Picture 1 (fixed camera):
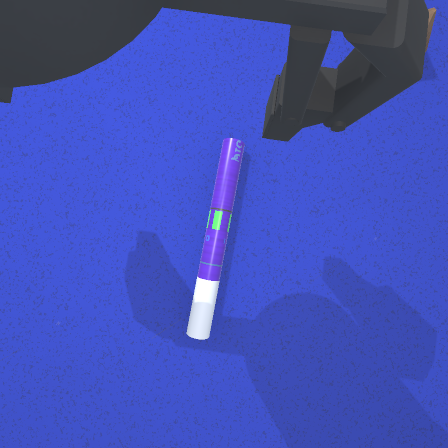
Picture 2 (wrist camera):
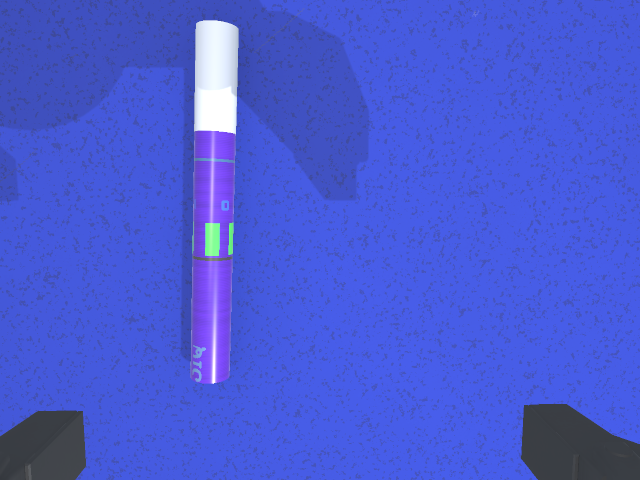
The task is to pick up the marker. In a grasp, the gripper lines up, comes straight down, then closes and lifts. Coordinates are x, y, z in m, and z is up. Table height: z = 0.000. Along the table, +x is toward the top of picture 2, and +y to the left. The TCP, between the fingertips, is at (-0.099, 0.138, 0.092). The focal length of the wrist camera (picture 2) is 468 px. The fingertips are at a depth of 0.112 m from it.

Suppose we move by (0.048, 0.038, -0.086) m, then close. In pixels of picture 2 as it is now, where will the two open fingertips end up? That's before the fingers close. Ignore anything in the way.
(82, 214) and (340, 214)

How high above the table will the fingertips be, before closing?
0.005 m

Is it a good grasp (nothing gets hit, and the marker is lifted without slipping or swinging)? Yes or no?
Yes

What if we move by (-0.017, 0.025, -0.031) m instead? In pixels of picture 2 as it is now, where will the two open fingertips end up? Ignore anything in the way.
(52, 437) and (394, 432)

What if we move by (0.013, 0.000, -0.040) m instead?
(141, 333) and (467, 330)
